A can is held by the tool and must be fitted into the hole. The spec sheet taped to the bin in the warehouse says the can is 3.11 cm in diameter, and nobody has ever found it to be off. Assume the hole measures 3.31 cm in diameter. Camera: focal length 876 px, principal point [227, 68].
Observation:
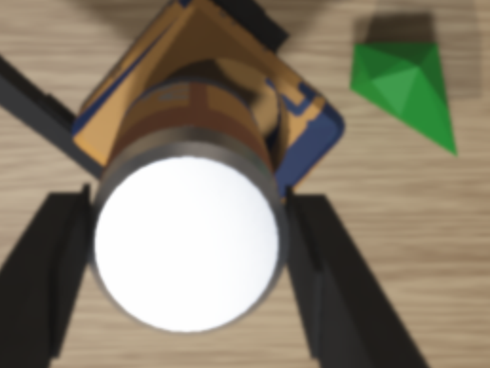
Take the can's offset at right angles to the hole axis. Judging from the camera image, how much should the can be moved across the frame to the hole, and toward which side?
6.1 mm toward the right
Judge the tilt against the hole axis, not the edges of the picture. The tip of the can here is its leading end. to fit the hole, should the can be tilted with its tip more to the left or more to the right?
left
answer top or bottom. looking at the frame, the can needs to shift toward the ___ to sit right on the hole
top
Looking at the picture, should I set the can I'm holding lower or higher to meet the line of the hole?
higher
